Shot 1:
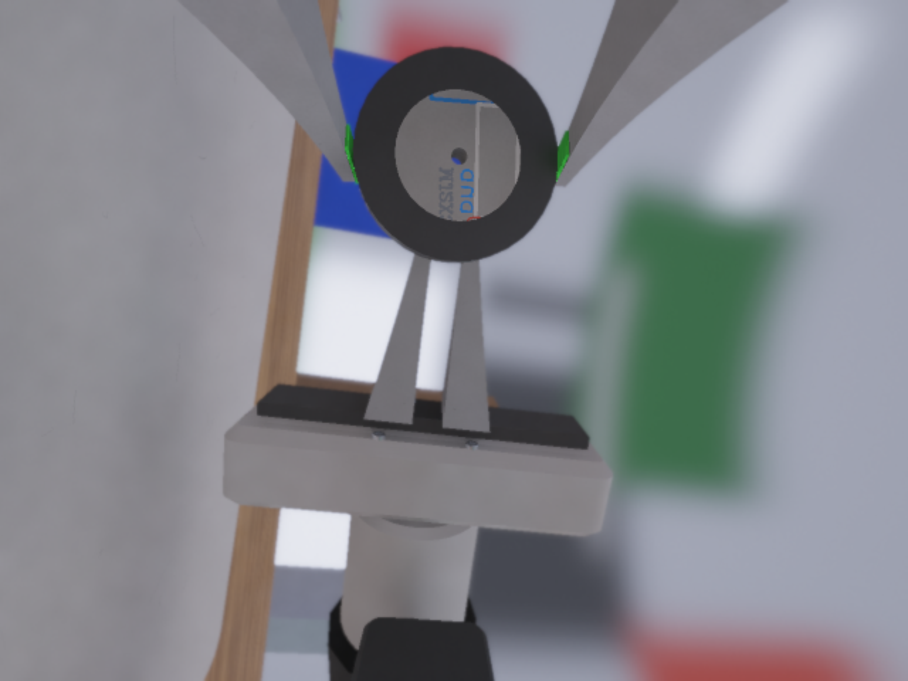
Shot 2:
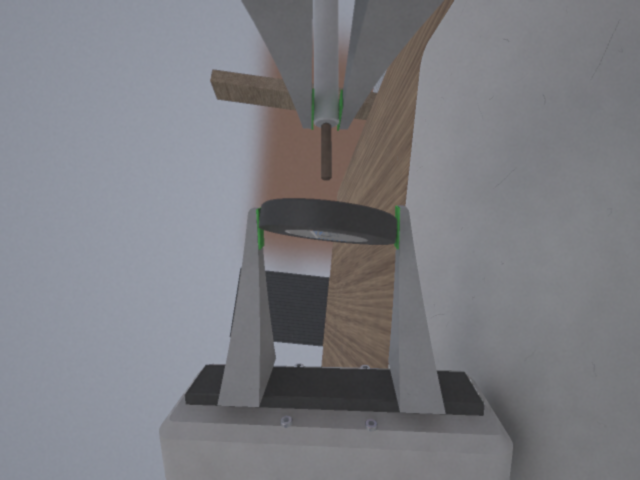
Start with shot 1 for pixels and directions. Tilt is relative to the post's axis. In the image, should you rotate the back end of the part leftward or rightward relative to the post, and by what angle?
Leftward, 6°

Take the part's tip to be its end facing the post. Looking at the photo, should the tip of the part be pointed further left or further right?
It should be pointed further right.

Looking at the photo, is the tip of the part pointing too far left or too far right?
It's pointing too far left.

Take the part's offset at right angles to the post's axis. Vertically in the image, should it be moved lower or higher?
Lower

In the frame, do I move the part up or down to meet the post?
down

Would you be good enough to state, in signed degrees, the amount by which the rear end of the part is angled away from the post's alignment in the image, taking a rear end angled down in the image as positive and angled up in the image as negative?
+2°

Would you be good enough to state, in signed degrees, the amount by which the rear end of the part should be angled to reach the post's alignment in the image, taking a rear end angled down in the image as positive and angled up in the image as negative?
-2°

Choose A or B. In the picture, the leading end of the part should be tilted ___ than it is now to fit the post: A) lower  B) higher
A
